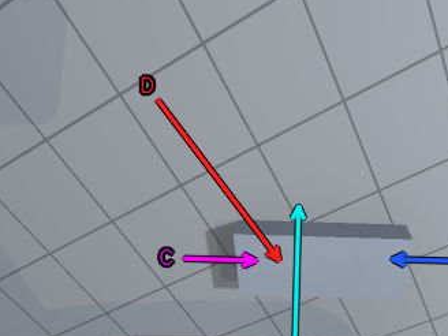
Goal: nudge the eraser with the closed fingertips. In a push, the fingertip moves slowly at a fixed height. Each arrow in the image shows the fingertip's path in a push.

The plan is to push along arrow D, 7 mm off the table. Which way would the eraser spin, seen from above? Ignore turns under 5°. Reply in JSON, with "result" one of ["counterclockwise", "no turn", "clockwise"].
{"result": "counterclockwise"}
